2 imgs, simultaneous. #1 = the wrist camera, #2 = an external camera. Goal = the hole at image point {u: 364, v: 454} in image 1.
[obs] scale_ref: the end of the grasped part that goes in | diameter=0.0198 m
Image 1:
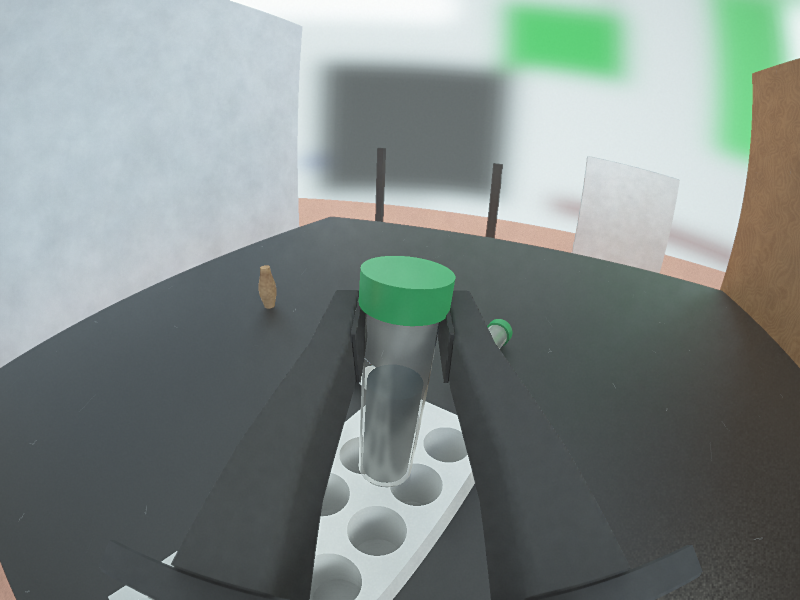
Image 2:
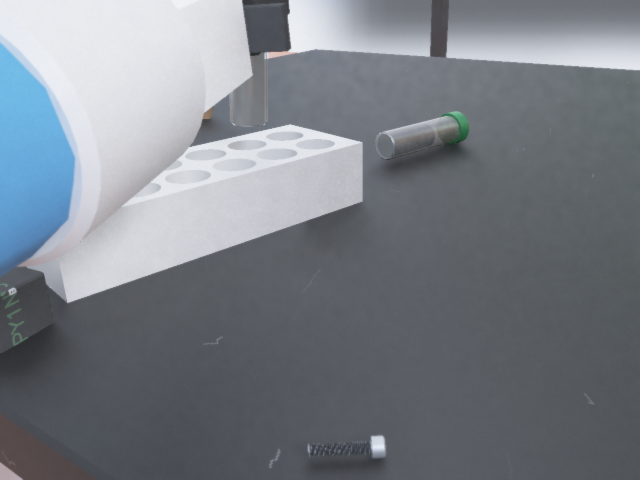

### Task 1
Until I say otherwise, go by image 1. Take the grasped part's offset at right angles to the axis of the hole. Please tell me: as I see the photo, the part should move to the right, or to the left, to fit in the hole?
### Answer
To the left

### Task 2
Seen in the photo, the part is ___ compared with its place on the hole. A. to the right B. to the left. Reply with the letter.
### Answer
A

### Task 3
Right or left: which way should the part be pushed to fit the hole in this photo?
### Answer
It should be pushed to the left.

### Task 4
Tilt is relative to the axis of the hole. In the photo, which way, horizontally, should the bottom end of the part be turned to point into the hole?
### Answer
Right

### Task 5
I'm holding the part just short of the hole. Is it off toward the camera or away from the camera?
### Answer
It's off toward the camera.

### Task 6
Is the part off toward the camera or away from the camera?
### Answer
toward the camera

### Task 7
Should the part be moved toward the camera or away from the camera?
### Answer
away from the camera
